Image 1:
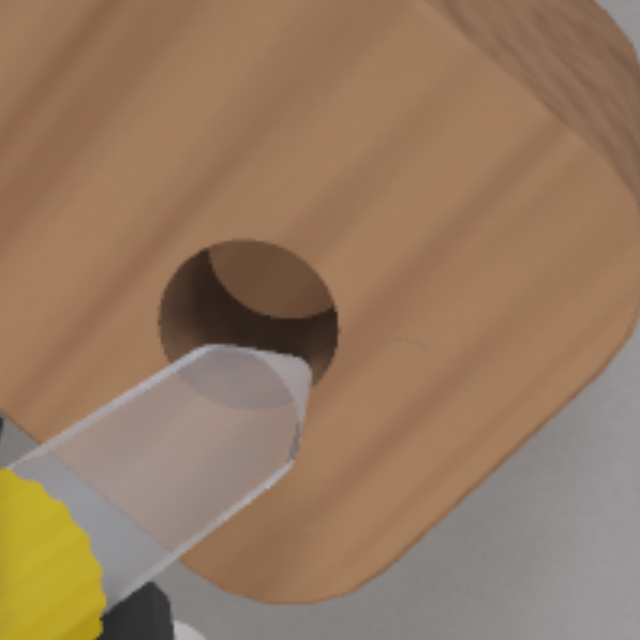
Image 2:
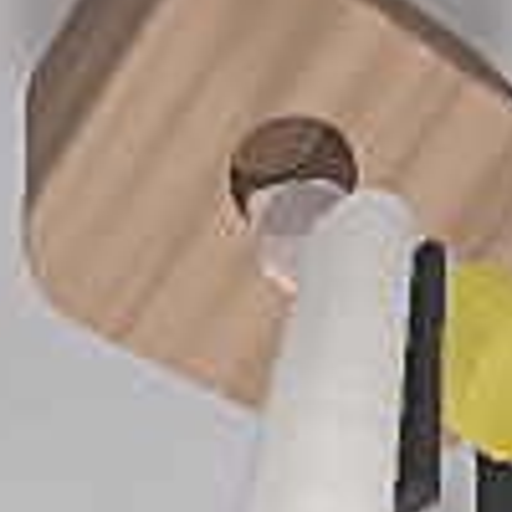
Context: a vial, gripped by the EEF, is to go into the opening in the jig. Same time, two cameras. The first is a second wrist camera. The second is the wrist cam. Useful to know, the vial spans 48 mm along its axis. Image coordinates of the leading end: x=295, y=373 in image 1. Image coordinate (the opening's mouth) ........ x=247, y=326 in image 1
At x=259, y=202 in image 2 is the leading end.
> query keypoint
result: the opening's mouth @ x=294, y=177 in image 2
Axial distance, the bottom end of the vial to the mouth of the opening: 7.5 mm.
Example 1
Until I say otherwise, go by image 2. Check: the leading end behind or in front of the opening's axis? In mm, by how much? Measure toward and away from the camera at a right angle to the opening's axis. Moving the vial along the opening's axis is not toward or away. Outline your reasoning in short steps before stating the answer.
Image 2: leading end at x=259, y=202, opening at x=294, y=177
Image 1: leading end at x=295, y=373, opening at x=247, y=326
Let g be the gap along the axis, d the offset away from image 2's camera, and s the offset to the right in image 2
s ≈ -4.5 mm
In image 2 it looks 0.7 mm out along the axis: 0.37 g + 0.93 d + 0.04 s = 0.7
In image 1 it looks 1.7 mm out along the axis: 0.39 g - 0.71 d + 0.59 s = 1.7
Solving: g = 7.5 mm, d = -2.0 mm
So: in front, 2.0 mm
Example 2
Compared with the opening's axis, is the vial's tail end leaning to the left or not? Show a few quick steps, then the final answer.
Leading end at x=259, y=202
30 mm back along its center line: x=413, y=303
If it were straight, that would be at x=309, y=324
The difference has a component of 104.3 px to the right
At about 11.35 px/mm, that's 104.3 / 11.35 = 9.2 mm
Its tail end leans asin(9.2 / 30) = 18° that way, so its leading end points to the left
So: no
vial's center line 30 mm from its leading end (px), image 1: x=79, y=523
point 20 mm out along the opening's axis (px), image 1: x=200, y=427
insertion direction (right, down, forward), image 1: [0.27, -0.45, 0.85]
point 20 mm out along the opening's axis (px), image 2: x=327, y=246
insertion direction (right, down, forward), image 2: [-0.27, -0.45, 0.85]
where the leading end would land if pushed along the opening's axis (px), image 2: x=249, y=178
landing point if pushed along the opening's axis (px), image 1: x=308, y=338
